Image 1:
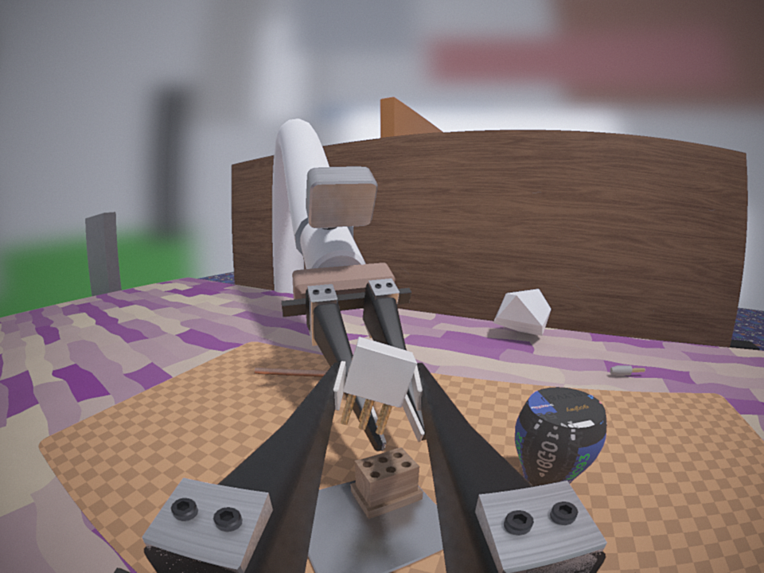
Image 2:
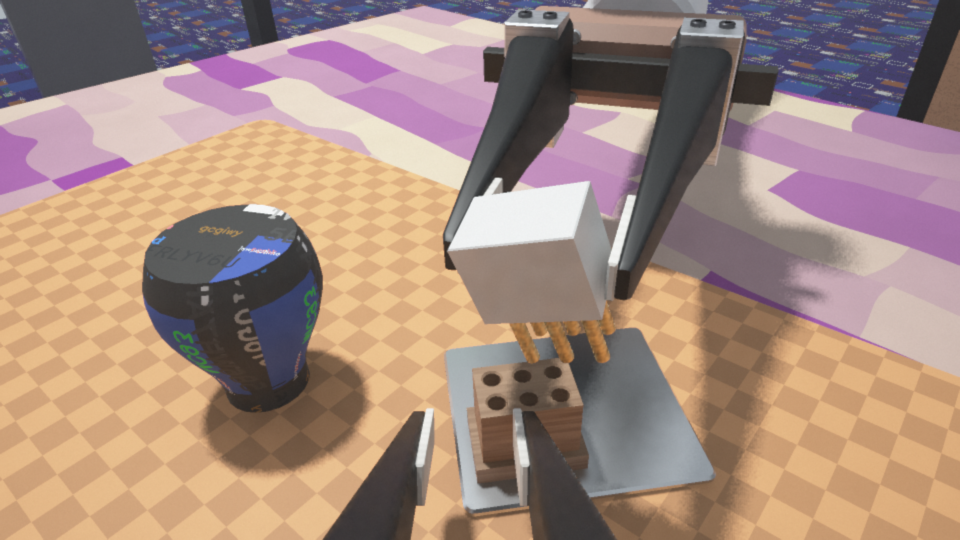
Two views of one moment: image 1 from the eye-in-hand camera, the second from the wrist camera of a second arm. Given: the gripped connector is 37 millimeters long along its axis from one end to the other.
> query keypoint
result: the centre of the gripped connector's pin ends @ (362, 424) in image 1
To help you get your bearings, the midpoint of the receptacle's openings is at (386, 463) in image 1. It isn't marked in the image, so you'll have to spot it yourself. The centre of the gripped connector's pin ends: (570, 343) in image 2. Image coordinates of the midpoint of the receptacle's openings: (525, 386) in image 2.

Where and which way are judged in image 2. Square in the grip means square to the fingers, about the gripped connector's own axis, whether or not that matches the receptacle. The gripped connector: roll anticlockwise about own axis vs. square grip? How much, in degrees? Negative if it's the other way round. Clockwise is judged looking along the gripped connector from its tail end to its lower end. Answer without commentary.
1

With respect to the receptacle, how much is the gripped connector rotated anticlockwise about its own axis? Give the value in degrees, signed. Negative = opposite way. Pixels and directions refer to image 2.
-26

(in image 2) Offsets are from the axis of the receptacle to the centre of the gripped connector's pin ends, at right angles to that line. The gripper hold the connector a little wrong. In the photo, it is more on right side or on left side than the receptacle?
Right side

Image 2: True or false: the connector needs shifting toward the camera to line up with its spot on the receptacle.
False

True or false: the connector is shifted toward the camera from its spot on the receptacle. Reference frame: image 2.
True

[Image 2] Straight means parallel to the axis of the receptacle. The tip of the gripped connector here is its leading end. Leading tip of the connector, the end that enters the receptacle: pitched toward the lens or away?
Away

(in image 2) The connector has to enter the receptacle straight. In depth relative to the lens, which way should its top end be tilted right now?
Away from the lens

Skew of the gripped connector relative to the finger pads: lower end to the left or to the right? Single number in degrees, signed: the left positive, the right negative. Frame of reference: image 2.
-17
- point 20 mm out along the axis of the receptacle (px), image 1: (387, 430)
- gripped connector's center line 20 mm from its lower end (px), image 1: (375, 384)
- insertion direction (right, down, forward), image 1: [-0.01, 0.98, 0.20]
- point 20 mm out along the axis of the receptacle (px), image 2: (526, 325)
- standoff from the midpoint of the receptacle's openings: 20.4 mm
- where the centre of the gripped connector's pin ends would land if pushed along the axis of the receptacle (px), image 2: (566, 406)
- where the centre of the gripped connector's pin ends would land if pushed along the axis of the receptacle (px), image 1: (362, 458)

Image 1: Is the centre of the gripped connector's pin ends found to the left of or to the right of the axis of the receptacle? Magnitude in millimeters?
11.2 mm left

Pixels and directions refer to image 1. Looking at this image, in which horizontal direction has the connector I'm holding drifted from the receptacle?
To the left.
